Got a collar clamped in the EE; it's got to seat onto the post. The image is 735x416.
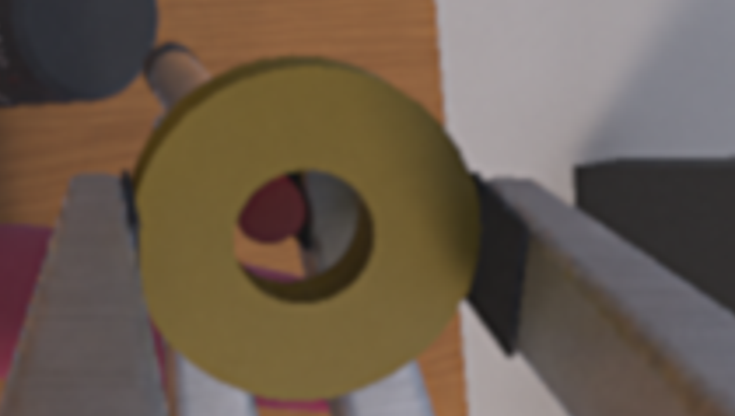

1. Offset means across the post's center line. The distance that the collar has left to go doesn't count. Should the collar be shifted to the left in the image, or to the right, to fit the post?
It should be shifted to the left.

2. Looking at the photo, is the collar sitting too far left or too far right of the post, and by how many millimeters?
Too far right, 1.9 mm

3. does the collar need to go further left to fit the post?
yes
